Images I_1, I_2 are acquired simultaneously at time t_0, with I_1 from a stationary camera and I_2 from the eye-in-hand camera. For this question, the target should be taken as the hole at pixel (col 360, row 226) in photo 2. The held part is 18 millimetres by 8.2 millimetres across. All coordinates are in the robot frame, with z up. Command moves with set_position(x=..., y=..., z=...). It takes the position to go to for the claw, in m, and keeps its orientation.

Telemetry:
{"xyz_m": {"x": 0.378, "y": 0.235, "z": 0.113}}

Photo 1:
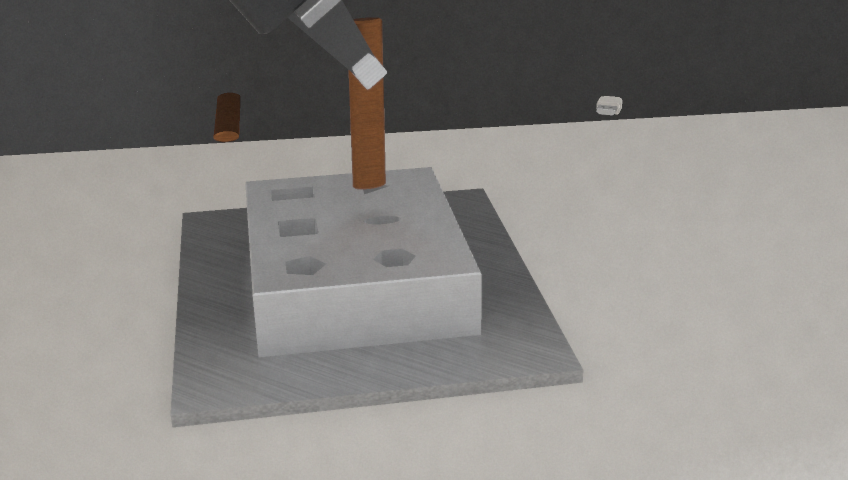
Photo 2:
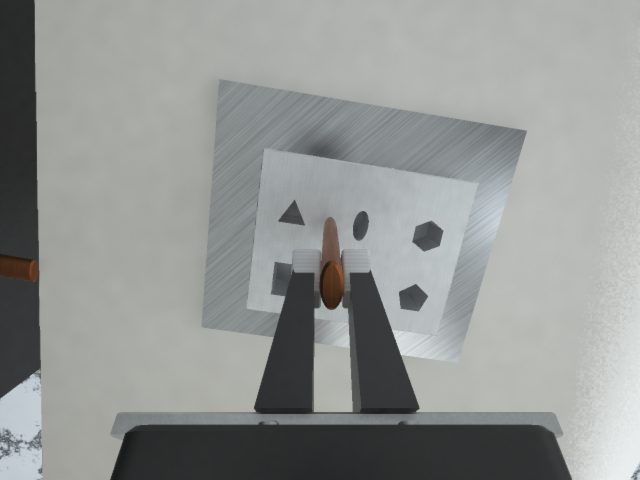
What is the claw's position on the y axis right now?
0.235 m
